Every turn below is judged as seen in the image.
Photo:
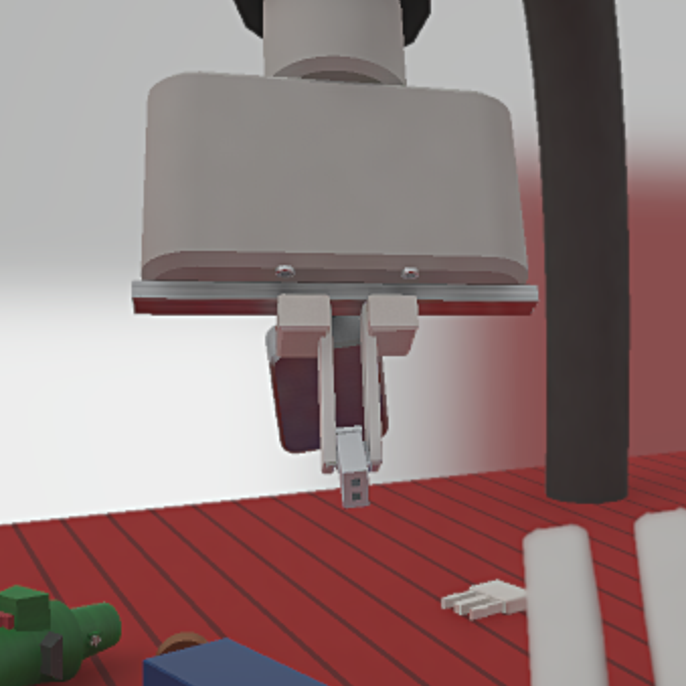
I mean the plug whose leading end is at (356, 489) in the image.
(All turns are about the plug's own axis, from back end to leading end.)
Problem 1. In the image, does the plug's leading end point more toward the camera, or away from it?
toward
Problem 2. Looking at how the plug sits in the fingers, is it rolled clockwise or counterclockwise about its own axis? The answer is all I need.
counterclockwise
